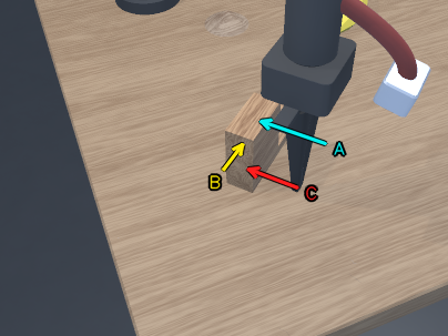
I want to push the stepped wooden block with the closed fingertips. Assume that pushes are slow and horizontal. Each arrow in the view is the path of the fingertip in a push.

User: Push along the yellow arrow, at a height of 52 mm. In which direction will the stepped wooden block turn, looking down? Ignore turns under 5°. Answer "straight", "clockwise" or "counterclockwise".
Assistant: straight
